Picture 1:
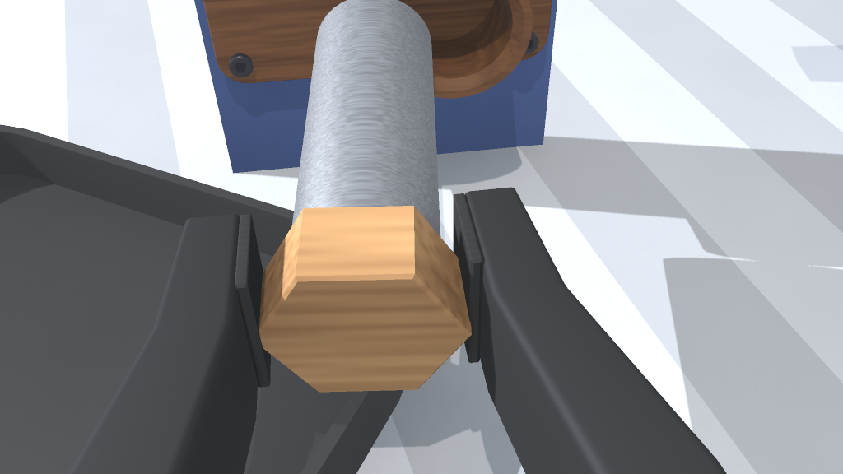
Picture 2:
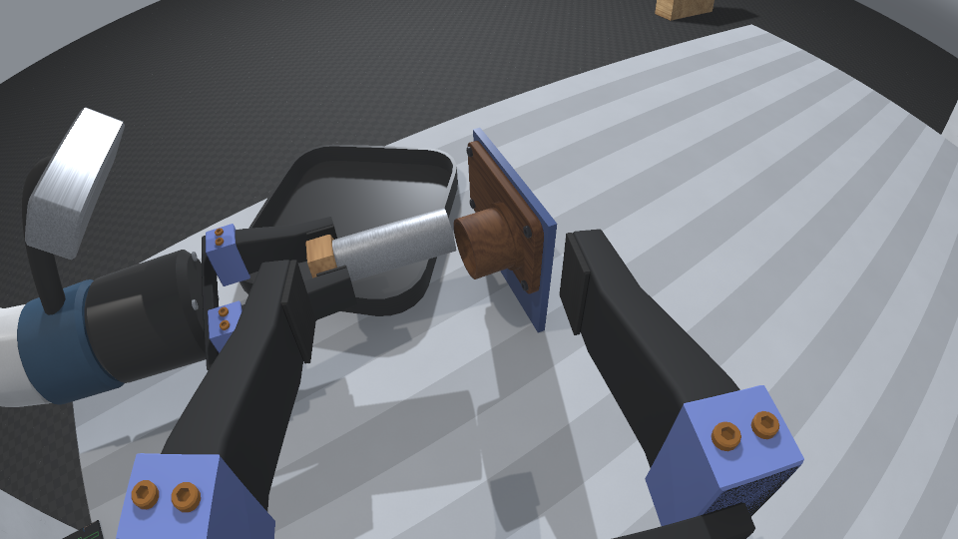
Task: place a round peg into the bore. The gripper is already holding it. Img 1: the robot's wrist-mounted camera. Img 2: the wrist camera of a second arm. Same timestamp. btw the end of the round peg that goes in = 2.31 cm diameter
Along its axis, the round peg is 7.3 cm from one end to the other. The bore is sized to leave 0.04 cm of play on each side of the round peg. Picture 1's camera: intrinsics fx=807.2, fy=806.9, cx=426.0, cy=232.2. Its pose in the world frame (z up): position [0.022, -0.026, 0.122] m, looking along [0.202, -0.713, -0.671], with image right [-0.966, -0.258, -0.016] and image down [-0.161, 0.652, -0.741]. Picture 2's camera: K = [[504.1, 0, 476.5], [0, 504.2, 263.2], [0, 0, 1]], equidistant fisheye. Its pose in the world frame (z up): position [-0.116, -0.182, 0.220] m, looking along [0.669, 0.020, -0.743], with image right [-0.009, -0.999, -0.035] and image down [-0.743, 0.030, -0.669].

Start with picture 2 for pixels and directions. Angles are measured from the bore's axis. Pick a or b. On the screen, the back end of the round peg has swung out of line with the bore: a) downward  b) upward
b

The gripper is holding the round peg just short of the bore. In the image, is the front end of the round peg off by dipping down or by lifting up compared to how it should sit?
down

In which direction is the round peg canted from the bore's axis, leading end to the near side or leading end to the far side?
Near side

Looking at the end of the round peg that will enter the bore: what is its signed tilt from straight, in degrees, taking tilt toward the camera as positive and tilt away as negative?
7.1°

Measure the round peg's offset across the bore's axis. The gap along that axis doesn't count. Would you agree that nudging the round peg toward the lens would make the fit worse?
No

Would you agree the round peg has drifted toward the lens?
No
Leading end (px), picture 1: (374, 46)
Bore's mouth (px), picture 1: (457, 32)
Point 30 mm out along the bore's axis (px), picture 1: (484, 114)
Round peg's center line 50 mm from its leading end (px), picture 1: (366, 223)
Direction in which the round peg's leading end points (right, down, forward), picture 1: [-0.02, -0.72, 0.70]
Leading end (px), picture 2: (449, 229)
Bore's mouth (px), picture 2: (465, 249)
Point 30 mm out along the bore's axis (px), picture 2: (407, 268)
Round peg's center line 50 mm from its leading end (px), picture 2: (356, 256)
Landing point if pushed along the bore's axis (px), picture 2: (452, 228)
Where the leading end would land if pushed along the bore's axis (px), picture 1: (373, 42)
